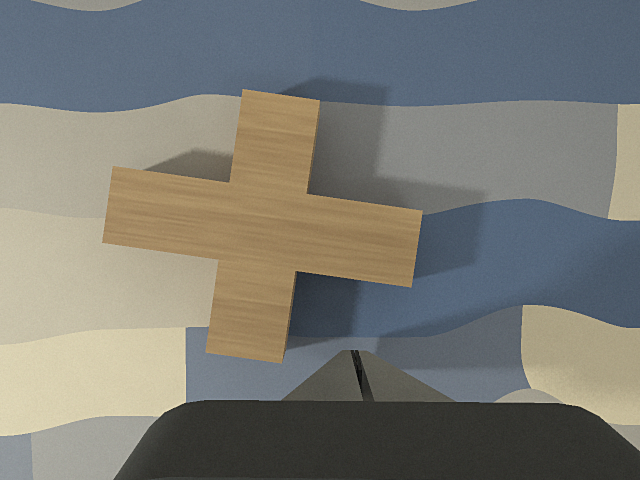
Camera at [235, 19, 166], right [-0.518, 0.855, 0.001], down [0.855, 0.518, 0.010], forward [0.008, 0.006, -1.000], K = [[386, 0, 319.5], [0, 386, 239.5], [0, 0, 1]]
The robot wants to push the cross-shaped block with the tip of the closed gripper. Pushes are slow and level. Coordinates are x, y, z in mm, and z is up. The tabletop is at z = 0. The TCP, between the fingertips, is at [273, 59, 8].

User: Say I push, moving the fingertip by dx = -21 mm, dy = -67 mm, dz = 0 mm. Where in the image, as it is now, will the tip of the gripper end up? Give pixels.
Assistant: [240, 237]

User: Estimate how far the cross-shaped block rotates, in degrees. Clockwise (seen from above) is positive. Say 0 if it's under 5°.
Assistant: 22

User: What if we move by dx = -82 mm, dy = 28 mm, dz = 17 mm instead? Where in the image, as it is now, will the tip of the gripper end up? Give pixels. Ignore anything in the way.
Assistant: [539, 228]
